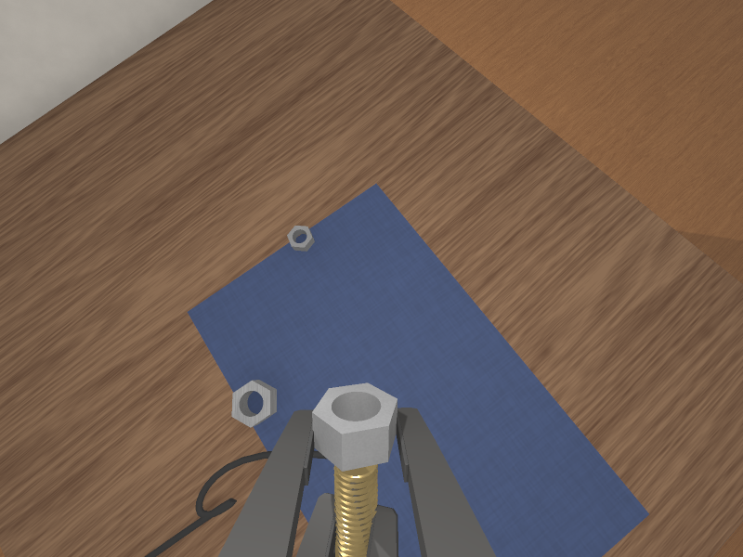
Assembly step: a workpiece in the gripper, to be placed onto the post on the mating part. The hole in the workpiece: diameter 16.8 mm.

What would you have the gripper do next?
It's lined up and straight, so slide it straight on.
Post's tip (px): (355,459)
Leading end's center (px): (356,439)
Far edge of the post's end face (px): (355,445)
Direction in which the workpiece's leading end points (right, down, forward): [-0.01, 0.97, 0.24]
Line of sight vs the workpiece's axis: 51°
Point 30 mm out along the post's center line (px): (355,383)
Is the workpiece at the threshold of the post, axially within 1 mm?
No
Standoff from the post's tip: 7.9 mm
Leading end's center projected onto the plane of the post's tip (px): (356,459)
